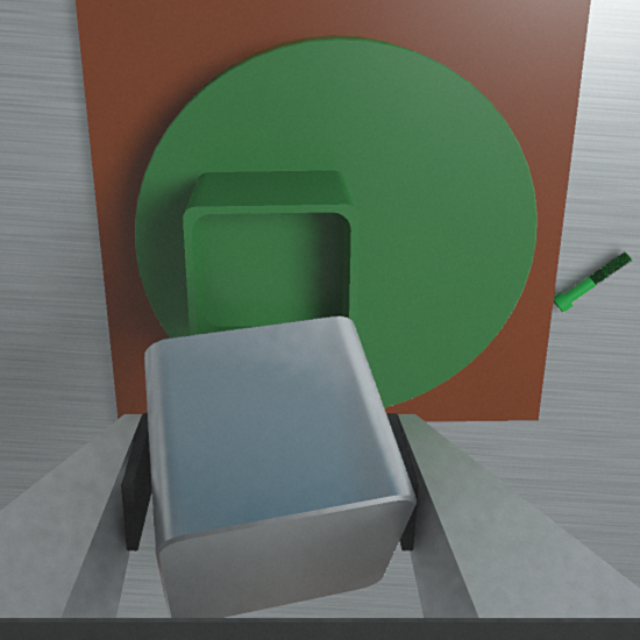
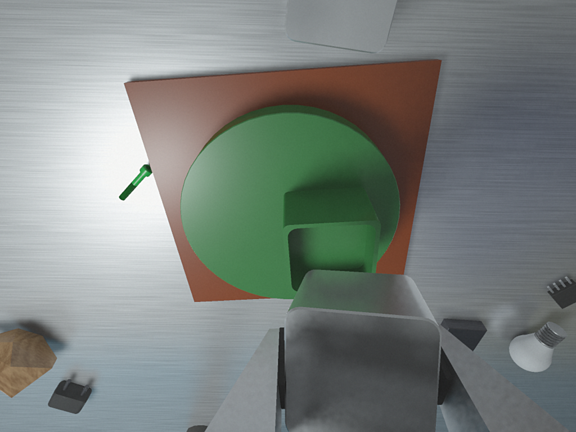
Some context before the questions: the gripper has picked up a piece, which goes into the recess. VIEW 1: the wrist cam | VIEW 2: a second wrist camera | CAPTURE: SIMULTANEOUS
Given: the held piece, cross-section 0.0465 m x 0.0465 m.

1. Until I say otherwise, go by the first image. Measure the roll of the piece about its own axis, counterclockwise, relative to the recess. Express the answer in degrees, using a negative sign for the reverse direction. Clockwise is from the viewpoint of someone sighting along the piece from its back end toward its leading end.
-1
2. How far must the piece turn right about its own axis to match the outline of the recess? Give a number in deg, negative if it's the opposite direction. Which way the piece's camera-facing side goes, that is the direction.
-1
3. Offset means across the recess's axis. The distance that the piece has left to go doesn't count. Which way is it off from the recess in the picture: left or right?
Left
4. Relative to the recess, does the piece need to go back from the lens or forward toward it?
Forward toward the lens, 3.8 mm.
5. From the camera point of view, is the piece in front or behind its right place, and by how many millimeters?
Behind, 3.8 mm
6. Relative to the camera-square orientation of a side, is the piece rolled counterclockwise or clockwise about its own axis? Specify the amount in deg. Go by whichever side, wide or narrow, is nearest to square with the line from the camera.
Clockwise, 7°
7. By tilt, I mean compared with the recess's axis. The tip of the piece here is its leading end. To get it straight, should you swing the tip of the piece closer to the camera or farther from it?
farther
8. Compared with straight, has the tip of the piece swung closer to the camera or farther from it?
closer
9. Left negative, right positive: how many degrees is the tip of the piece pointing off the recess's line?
-11°
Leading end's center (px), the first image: (250,385)
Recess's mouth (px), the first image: (272,286)
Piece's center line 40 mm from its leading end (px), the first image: (285,567)
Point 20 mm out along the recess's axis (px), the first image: (272,318)
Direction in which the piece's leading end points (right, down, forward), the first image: [-0.19, -0.66, 0.73]
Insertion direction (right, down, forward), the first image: [0.00, -0.30, 0.96]
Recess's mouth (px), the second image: (331,260)
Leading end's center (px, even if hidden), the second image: (356,323)
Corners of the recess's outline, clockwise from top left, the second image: (286,228), (376,223), (370,288), (292,292)
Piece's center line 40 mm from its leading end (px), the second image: (357,383)
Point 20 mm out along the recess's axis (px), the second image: (335,286)
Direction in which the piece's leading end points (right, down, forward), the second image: [0.21, -0.13, 0.97]
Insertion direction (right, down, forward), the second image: [0.00, -0.53, 0.85]
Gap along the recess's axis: 46.1 mm
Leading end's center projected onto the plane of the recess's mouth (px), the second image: (341,255)
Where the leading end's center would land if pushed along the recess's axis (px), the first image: (254,297)
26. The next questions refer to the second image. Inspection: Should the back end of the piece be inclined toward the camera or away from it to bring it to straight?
The back end should be inclined 26° away from the camera.
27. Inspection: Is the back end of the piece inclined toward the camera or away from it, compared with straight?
The back end is inclined 26° toward the camera.
